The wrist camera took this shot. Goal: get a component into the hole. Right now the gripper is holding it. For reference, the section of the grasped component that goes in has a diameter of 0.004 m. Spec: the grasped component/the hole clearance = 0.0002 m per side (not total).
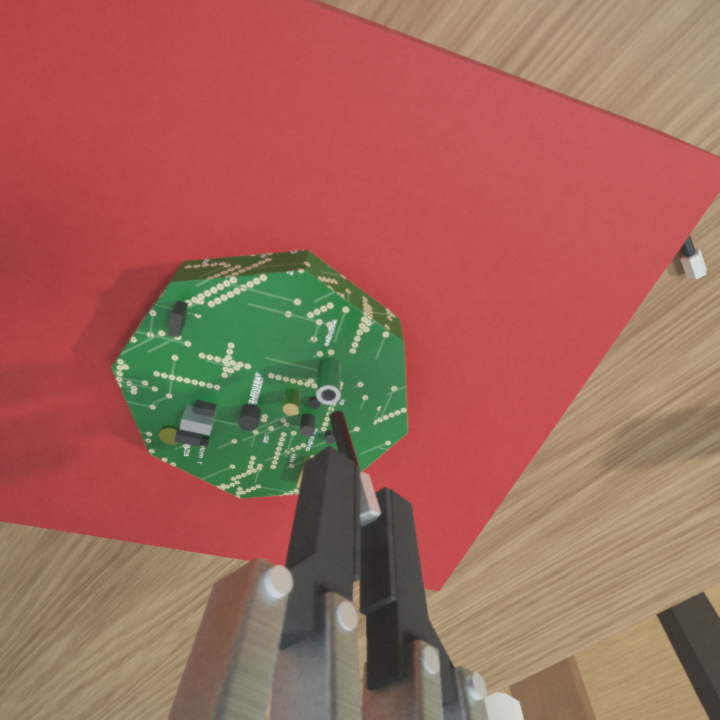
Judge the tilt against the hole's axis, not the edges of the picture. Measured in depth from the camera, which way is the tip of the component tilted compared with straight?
Toward the camera
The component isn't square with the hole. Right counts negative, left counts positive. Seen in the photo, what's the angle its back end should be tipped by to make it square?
14°
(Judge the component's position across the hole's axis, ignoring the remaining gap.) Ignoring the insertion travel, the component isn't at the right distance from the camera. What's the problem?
It's too close to the camera.
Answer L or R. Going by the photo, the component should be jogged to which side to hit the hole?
L
